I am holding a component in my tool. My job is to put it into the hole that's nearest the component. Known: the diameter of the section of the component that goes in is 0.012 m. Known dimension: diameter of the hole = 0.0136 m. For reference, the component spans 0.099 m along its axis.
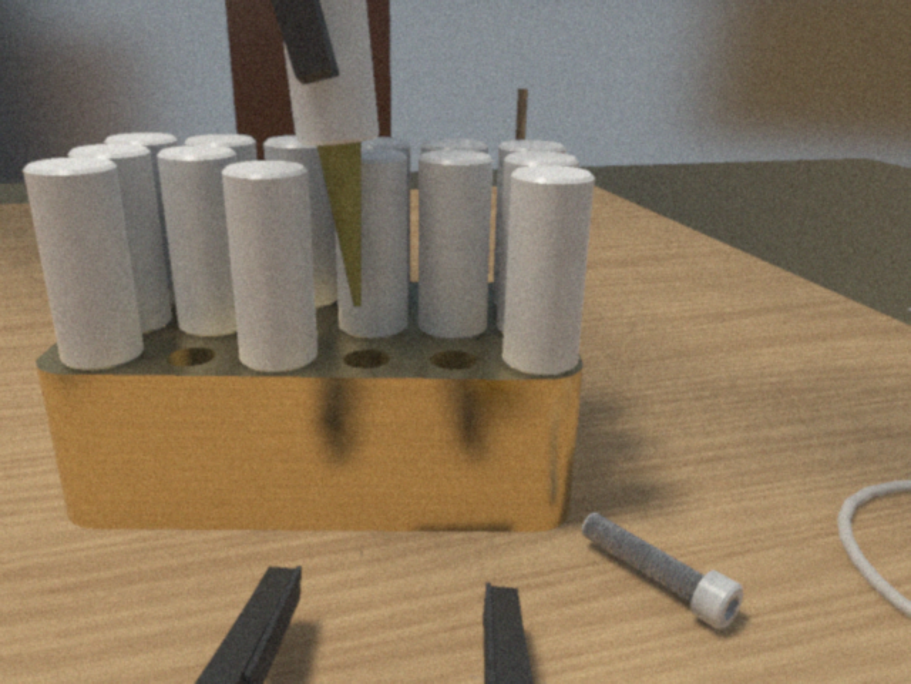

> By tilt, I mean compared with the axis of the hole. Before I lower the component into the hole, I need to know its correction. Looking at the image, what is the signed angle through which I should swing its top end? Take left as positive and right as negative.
-5°

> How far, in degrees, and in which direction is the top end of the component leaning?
5° to the left

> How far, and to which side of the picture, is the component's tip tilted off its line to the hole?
5° to the right

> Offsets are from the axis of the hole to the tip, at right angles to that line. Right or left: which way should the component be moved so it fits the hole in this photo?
right

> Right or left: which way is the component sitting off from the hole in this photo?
left

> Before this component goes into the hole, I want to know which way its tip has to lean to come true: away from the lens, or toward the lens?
Away from the lens

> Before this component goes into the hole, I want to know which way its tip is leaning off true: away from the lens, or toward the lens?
Toward the lens

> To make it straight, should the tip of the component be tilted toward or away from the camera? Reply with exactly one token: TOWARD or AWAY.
AWAY

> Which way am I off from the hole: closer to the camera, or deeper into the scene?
Deeper into the scene.

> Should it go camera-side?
Yes.
